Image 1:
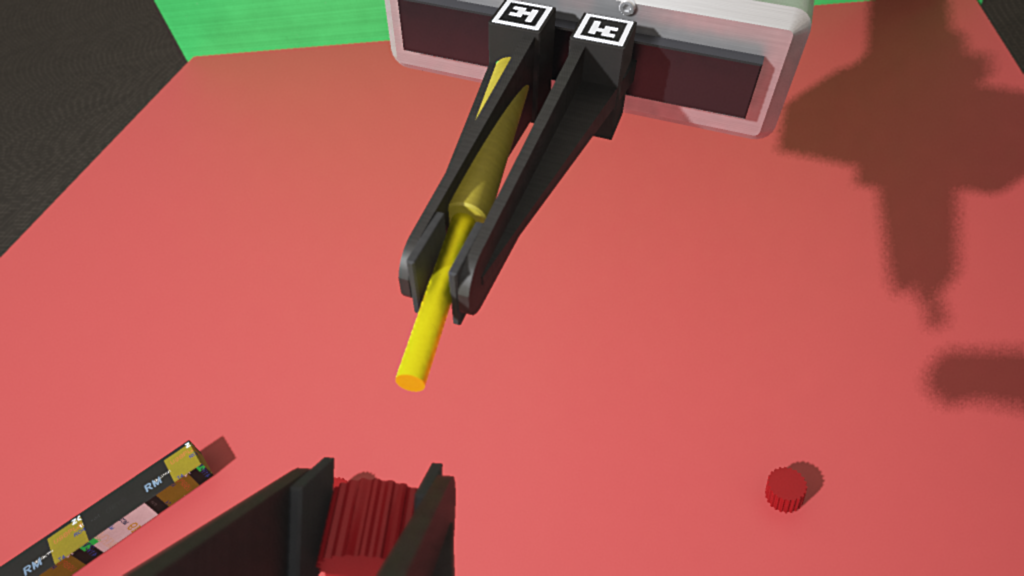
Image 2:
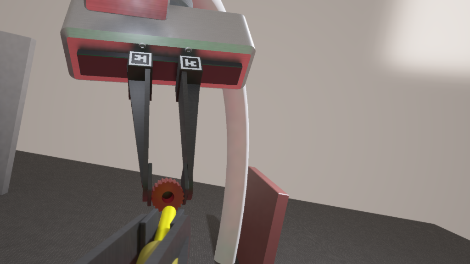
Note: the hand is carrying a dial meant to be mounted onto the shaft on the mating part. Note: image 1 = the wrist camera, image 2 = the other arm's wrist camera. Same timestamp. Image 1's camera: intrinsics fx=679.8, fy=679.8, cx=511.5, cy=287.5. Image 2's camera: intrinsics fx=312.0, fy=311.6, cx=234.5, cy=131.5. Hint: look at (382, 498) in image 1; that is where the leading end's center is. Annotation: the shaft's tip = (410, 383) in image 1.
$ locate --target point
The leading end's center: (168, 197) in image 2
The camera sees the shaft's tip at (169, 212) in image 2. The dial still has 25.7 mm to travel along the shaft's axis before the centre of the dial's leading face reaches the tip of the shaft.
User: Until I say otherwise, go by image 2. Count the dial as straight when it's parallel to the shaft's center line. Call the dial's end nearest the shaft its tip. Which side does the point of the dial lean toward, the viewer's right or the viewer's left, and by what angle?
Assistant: The viewer's right, 7°

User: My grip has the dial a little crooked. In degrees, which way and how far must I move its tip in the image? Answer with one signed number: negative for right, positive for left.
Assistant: 7°

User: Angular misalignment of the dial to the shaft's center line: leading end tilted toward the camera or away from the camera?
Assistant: Toward

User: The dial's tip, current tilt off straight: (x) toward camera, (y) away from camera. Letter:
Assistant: x

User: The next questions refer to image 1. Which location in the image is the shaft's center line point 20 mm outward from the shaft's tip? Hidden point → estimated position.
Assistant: (381, 470)

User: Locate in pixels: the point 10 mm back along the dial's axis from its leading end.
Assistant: (372, 553)

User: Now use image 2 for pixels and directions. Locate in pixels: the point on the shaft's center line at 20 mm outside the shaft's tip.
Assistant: (171, 201)

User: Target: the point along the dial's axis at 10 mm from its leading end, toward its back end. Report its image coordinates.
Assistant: (166, 193)

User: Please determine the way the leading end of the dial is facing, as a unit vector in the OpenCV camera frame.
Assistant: [0.27, 0.02, -0.96]

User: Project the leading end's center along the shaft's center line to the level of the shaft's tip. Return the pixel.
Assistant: (164, 210)

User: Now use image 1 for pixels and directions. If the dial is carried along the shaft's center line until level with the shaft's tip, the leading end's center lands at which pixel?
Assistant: (419, 382)
